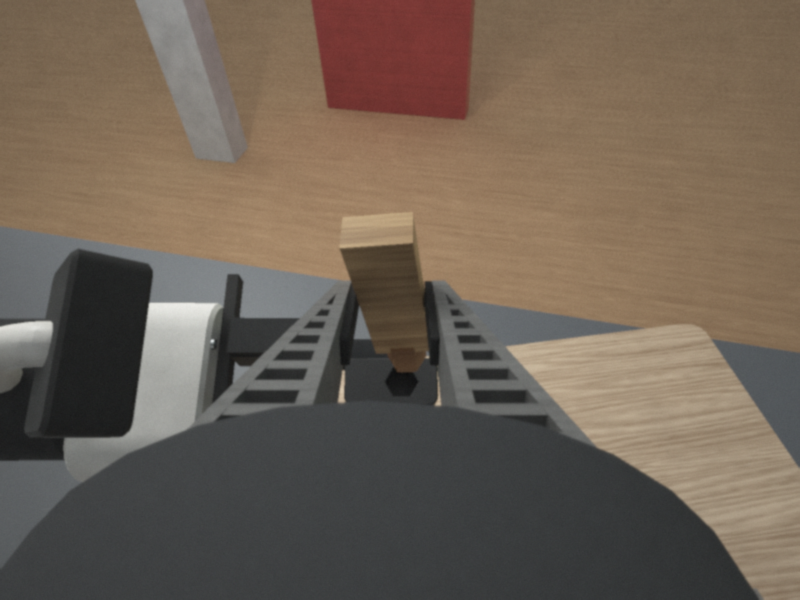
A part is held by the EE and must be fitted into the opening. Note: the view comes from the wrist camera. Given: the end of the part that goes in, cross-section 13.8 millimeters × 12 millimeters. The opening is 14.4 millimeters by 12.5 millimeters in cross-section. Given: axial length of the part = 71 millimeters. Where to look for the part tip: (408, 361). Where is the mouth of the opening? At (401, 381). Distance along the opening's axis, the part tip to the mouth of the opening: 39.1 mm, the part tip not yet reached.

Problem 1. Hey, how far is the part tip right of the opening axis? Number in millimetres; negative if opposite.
2.0

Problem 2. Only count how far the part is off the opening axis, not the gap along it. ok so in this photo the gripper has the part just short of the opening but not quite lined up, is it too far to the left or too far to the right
too far to the right

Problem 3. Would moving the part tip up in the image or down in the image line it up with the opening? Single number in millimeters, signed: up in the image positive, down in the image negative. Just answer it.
0.2

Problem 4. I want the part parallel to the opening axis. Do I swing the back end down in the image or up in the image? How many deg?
down, 14 degrees

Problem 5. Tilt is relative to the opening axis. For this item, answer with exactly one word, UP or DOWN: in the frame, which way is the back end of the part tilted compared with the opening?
UP
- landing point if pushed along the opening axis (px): (406, 382)
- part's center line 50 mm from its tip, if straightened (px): (413, 318)
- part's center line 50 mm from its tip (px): (388, 280)
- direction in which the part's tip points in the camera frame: [0.13, 0.56, 0.82]
